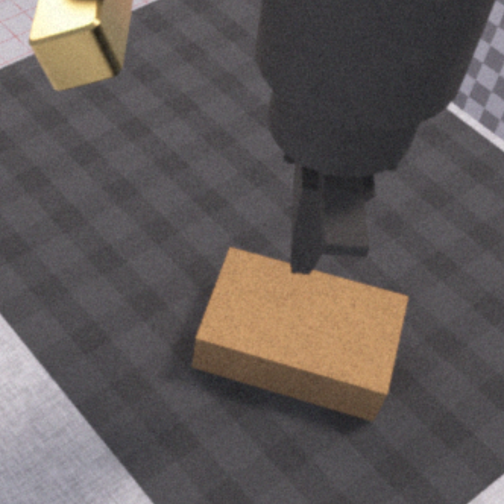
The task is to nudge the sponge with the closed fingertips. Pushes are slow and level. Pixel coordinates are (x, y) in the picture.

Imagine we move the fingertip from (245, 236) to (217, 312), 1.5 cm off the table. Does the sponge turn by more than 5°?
Yes.
